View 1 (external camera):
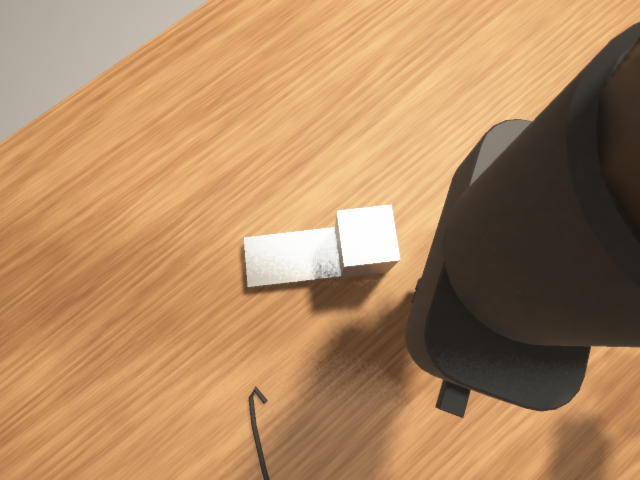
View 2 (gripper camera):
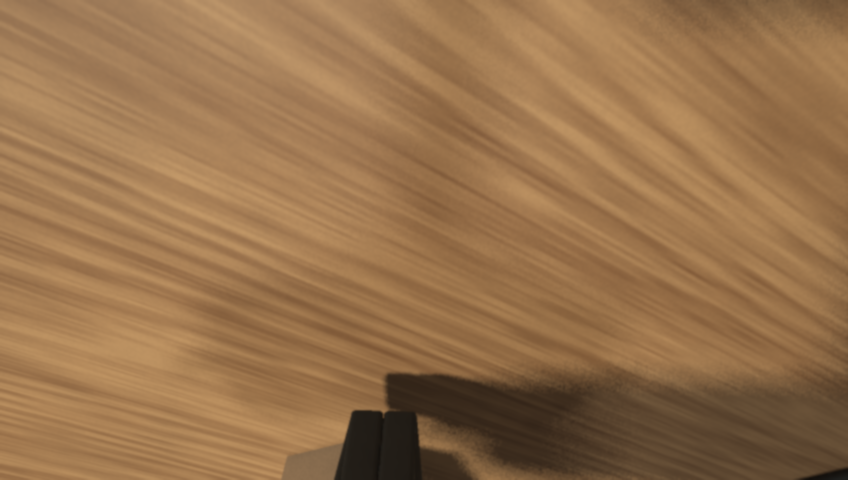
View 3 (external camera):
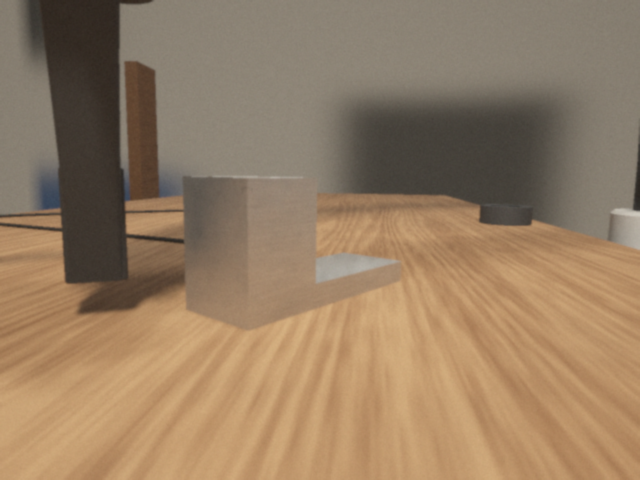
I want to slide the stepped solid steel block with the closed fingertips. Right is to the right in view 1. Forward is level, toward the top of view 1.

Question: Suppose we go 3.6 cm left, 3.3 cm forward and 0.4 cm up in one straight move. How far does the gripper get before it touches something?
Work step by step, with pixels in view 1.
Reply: Path of the gripper's tip: (428, 295) to (372, 245)
Height above the table: 1.3 cm to 1.6 cm
After 2.2 cm, a finger hits the stepped solid steel block at (399, 259).
Answer: About 2.2 cm
